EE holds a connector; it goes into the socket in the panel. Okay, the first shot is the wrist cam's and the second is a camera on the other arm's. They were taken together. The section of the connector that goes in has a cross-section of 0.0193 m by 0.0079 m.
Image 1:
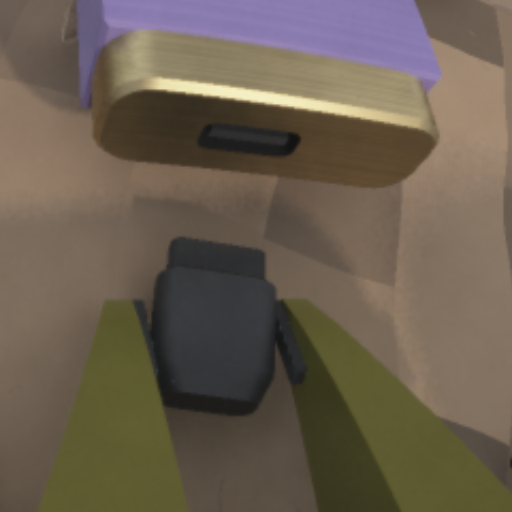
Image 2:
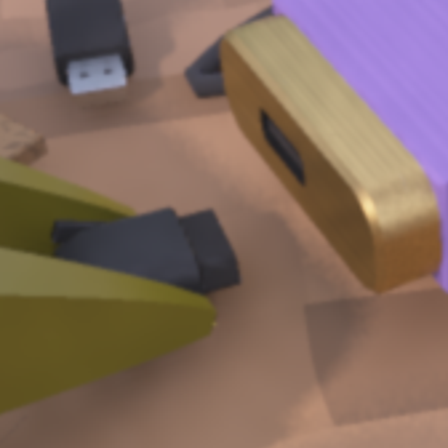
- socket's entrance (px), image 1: x=249, y=140
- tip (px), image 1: x=216, y=251
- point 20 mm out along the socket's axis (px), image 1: x=263, y=235
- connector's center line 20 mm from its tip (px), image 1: x=212, y=345
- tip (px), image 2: x=226, y=245
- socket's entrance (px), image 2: x=282, y=146
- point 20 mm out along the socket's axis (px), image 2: x=184, y=180
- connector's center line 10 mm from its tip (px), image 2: x=176, y=259
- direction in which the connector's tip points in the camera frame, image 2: [0.93, -0.28, 0.26]
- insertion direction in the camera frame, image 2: [0.87, -0.35, 0.34]
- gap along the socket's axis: 13.4 mm
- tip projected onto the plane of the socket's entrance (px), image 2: x=288, y=222
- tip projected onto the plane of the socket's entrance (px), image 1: x=210, y=194
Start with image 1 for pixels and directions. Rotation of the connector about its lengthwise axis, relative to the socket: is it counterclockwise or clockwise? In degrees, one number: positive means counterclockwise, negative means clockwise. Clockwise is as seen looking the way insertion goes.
+5
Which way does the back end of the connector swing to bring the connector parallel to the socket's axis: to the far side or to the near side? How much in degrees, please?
3° to the far side
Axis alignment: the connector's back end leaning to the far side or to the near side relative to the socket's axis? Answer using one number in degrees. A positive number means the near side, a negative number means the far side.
+3
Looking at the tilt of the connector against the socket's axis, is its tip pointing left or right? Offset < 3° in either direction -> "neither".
right
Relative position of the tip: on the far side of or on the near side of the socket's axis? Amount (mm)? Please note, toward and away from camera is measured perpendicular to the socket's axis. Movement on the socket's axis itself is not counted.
17.7 mm to the far side
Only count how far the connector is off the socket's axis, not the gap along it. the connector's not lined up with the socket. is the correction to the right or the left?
to the right
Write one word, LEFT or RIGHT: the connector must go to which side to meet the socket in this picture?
RIGHT
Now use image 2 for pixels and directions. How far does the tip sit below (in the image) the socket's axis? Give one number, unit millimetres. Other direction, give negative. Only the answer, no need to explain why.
+14.2
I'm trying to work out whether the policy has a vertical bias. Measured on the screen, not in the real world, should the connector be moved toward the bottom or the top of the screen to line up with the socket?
Top
